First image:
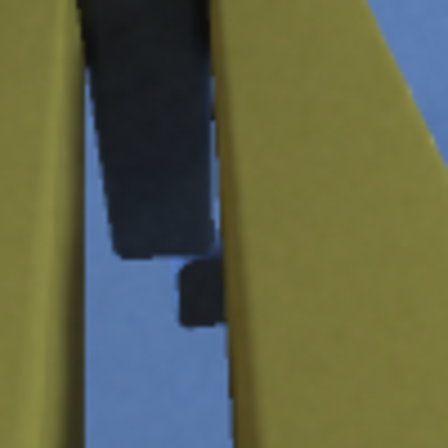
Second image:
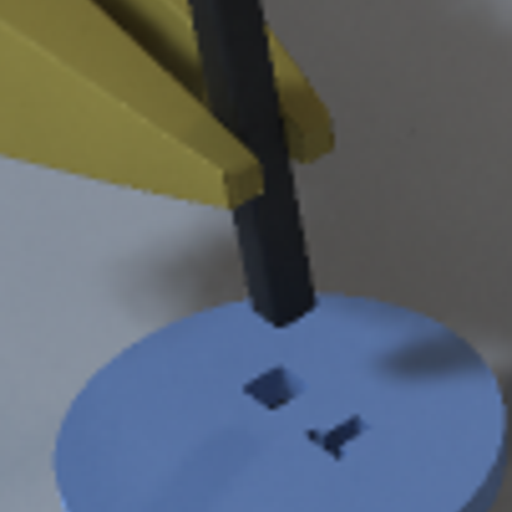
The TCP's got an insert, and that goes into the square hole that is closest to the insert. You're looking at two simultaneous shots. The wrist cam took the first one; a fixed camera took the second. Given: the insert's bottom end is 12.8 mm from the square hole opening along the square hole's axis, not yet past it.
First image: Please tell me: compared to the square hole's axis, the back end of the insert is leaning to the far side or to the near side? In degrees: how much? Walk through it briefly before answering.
If it were straight, the insert would be seen about 24° from end-on
It's seen about 26° from end-on
Its back end leans 26 - 24 = 2° to the far side, so its tip points to the near side
=> 2° to the far side

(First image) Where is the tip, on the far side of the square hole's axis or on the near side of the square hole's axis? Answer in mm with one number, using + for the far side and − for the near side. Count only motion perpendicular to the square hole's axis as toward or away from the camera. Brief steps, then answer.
The first image: tip at [162, 211], square hole at [218, 275]
The second image: tip at [284, 308], square hole at [276, 387]
Let g be the gap along the axis, d the offset away from the first image's camera, and s the offset to the right in the first image
s ≈ -3.1 mm
In the first image it looks 5.3 mm out along the axis: 0.35 g + 0.93 d + 0.03 s = 5.3
In the second image it looks 11.0 mm out along the axis: 0.79 g - 0.46 d - 0.41 s = 11.0
Solving: g = 12.9 mm, d = 1.0 mm
=> 1.0

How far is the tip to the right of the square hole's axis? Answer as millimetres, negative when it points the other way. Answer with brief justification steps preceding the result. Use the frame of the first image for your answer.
Tip at [162, 211], square hole at [218, 275]
Gap along the axis ≈ 12.8 mm
Pushed straight in, it lands at [179, 275]
Its miss has a component of 38.3 px left
Scale that way ≈ 12.43 px/mm
Offset = 38.3 / 12.43 = 3.1 mm
=> -3.1

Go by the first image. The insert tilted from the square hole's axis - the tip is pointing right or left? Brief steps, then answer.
Tip at [162, 211]
20 mm back along its center line: [150, 67]
If it were straight, that would be at [127, 81]
The difference has a component of 25.7 px right
At about 15.9 px/mm, that's 25.7 / 15.9 = 1.6 mm
Its back end leans asin(1.6 / 20) = 5° that way, so its tip points left
=> Left

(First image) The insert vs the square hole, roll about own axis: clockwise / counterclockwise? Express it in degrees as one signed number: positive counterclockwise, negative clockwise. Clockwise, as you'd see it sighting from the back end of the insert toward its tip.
-1
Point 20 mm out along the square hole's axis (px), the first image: [196, 169]
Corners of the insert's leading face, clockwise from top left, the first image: [117, 172], [204, 167], [208, 251], [118, 257]
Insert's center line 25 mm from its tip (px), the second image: [258, 171]
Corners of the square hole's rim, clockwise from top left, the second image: [239, 388], [280, 364], [313, 386], [271, 411]
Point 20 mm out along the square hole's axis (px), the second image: [259, 276]
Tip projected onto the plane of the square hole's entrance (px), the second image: [294, 378]

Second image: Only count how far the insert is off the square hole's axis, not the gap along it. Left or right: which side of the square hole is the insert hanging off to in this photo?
right

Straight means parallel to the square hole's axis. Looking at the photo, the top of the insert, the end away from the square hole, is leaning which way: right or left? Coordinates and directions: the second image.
left
